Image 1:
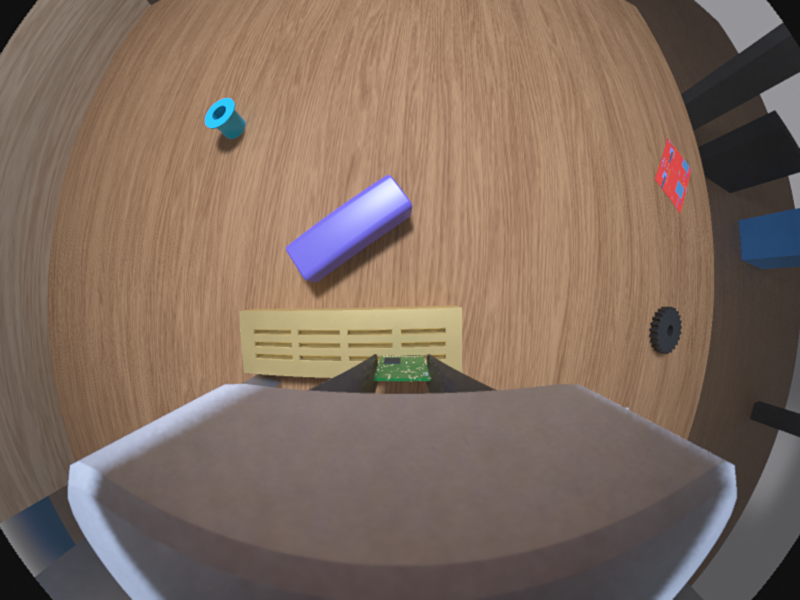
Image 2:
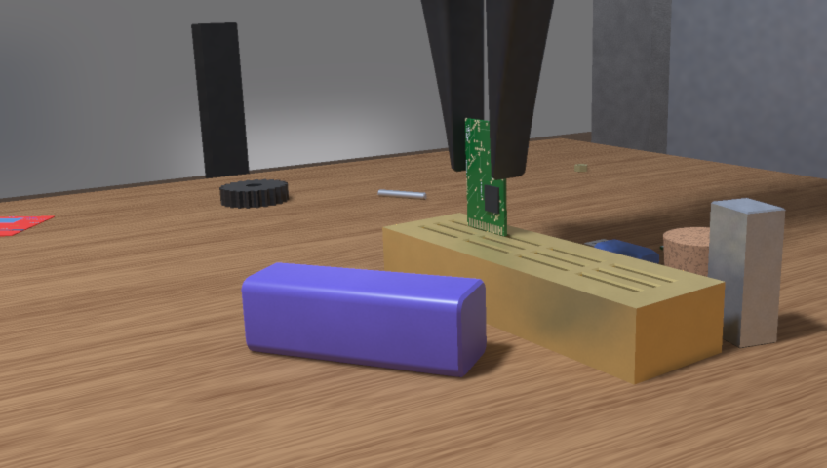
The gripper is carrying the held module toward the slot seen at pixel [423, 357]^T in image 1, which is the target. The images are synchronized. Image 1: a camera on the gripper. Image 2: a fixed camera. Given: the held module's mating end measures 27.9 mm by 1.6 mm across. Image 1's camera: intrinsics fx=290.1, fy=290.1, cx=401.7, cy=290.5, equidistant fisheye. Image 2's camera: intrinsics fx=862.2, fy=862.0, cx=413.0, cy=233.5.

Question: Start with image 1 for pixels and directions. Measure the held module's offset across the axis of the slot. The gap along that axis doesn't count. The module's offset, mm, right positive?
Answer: -14.3 mm
